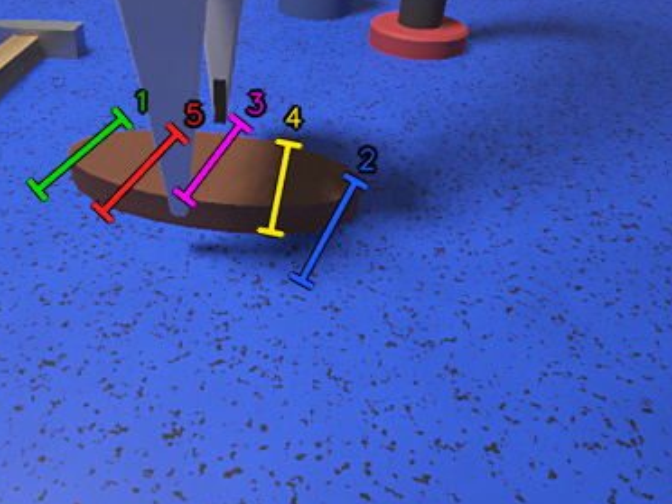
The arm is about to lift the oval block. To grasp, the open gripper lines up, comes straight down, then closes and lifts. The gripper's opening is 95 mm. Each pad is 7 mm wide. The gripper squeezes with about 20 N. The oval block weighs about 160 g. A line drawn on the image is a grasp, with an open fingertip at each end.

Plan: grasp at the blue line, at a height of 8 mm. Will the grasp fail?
Yes
